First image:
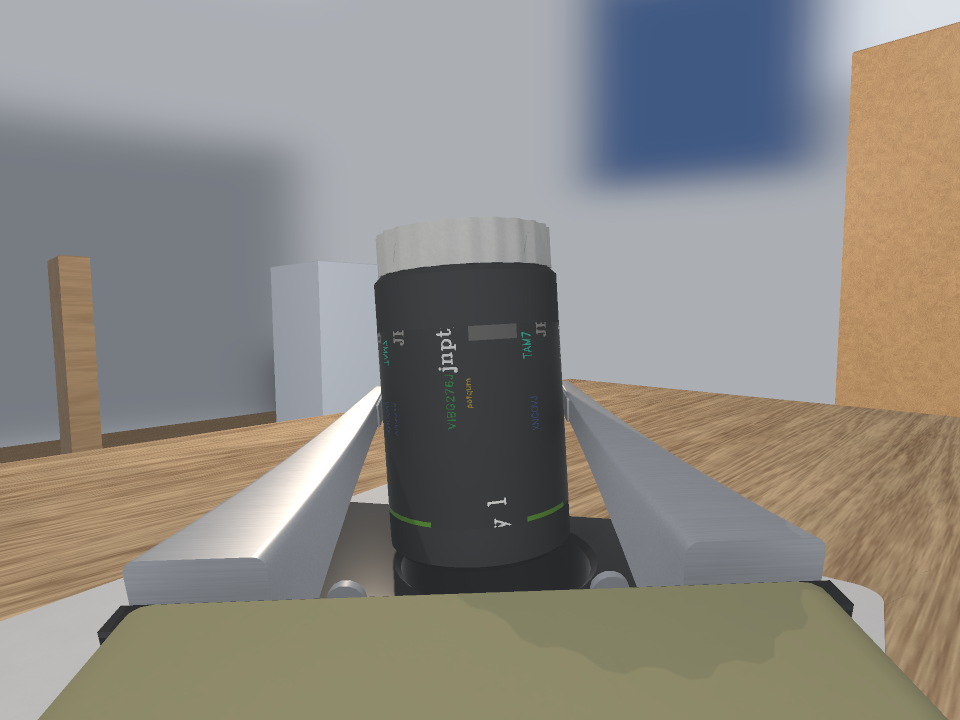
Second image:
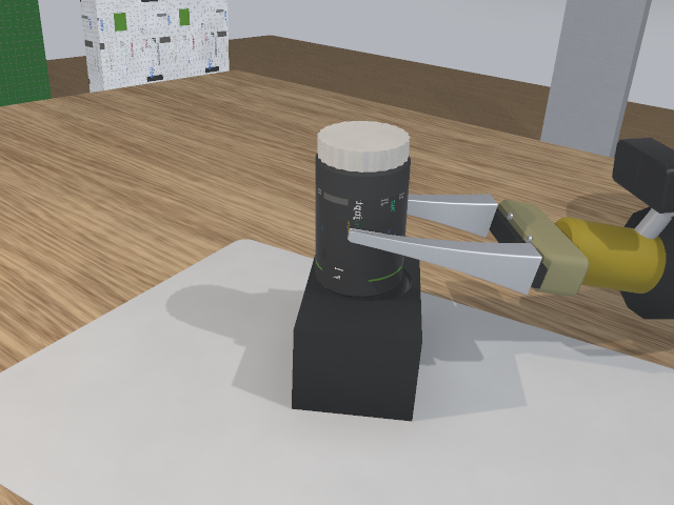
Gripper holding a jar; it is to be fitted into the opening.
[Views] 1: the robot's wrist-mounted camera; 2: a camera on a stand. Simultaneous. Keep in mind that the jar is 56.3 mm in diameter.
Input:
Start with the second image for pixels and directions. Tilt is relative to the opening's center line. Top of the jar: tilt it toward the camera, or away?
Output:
Away

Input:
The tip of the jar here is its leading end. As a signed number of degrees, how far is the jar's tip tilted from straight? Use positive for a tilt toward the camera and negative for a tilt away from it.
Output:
-3°

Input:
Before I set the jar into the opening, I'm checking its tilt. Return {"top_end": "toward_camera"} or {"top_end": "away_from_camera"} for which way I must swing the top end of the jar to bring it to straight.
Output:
{"top_end": "away_from_camera"}

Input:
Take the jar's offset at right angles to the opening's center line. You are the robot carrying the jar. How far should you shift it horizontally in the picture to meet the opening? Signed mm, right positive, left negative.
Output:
+4.2 mm

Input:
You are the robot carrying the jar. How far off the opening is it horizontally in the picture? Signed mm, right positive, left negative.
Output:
-4.2 mm

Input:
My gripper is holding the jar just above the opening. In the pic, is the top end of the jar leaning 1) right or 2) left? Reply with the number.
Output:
2

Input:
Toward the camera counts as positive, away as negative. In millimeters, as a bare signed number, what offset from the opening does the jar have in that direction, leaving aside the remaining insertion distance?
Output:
5.1

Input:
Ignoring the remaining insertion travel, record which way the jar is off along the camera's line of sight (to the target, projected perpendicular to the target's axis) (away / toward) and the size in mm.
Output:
Toward, 5.1 mm
